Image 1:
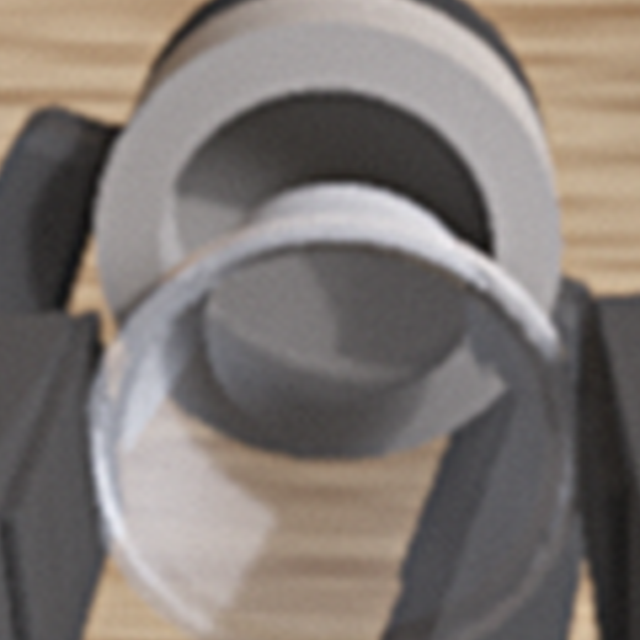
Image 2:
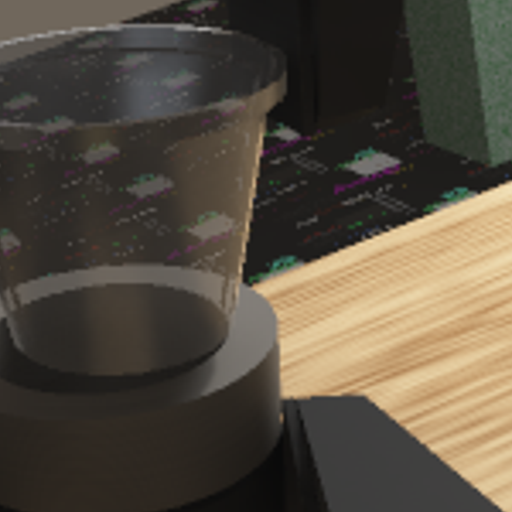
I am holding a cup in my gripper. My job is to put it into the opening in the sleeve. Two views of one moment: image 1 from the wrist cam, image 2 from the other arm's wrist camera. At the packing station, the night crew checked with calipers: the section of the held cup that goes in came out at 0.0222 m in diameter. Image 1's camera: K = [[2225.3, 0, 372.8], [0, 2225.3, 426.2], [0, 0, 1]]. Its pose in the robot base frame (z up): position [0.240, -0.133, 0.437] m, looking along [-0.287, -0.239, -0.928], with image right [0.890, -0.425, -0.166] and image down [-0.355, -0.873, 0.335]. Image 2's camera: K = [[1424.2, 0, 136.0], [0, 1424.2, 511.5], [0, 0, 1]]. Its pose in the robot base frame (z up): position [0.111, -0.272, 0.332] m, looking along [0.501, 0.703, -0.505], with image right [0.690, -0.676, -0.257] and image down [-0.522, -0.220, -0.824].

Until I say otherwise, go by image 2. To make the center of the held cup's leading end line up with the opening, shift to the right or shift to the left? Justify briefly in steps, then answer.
Leading end at (123, 325), opening at (104, 334)
Gap along the axis ≈ 3.0 mm
Pushed straight in, it lands at (125, 351)
Its miss has a component of 19.1 px to the right
Scale that way ≈ 9.69 px/mm
Offset = 19.1 / 9.69 = 2.0 mm
Answer: left

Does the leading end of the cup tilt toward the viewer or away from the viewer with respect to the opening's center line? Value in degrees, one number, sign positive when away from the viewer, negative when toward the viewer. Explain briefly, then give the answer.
If it were straight, the cup would be seen about 65° from end-on
It's seen about 65° from end-on
Its back end leans 65 - 65 = 0°
Answer: 0

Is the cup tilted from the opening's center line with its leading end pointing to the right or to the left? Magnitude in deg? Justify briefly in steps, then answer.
Leading end at (123, 325)
20 mm back along its center line: (107, 128)
If it were straight, that would be at (101, 130)
The difference has a component of 5.9 px to the right
At about 10.73 px/mm, that's 5.9 / 10.73 = 0.5 mm
Its back end leans asin(0.5 / 20) = 1° that way, so its leading end points to the left
Answer: 1 degree left

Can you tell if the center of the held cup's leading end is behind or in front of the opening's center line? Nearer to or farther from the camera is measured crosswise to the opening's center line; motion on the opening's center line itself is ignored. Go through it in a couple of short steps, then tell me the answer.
Image 2: leading end at (123, 325), opening at (104, 334)
Image 1: leading end at (336, 324), opening at (328, 251)
Let g be the gap along the axis, d the offset away from image 2's camera, and s the offset to the right in image 2
s ≈ 2.0 mm
In image 2 it looks 0.8 mm out along the axis: 0.9 g + 0.43 d = 0.8
In image 1 it looks 5.5 mm out along the axis: 0.34 g - 0.93 d + 0.15 s = 5.5
Solving: g = 3.0 mm, d = -4.5 mm
Answer: in front

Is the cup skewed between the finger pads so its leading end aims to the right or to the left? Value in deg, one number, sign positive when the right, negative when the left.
-2

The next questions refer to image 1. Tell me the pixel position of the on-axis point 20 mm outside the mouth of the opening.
(317, 348)

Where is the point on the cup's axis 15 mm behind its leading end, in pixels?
(335, 401)

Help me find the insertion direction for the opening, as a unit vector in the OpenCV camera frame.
[0.02, -0.41, 0.91]

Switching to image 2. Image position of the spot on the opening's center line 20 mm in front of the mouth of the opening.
(82, 148)

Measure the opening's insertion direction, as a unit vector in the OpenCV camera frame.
[0.09, 0.84, 0.54]

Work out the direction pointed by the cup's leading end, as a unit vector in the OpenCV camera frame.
[0.07, 0.84, 0.53]

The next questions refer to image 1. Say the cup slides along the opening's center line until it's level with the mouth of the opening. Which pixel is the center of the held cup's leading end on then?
(337, 310)

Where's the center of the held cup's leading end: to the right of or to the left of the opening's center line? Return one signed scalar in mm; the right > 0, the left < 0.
1.2

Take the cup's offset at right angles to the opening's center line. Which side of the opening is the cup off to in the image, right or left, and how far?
Right, 1.2 mm
